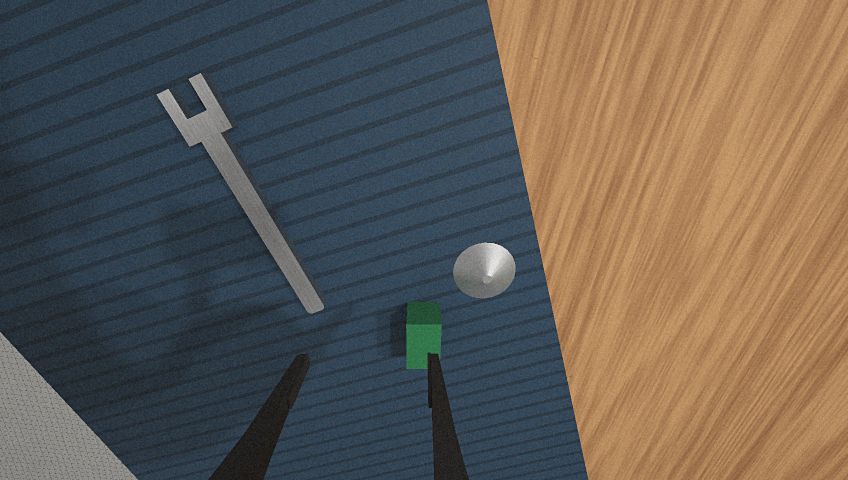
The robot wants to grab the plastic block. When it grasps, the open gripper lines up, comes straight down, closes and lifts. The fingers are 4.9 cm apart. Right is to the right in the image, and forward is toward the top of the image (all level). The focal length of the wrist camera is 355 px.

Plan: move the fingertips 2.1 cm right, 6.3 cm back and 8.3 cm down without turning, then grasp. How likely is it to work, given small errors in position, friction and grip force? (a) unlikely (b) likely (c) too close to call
a

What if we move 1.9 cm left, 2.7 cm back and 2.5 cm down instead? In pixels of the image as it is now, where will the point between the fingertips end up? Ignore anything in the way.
[341, 367]

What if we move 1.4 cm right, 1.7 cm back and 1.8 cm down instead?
[404, 360]

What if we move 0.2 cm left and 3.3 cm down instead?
[374, 313]

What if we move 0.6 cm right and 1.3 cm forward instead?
[380, 332]

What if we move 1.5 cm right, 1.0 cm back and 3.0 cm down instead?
[408, 333]

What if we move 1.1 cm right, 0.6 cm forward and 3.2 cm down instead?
[398, 304]

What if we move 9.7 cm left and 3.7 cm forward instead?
[104, 280]

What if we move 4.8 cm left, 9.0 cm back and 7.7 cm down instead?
[323, 385]
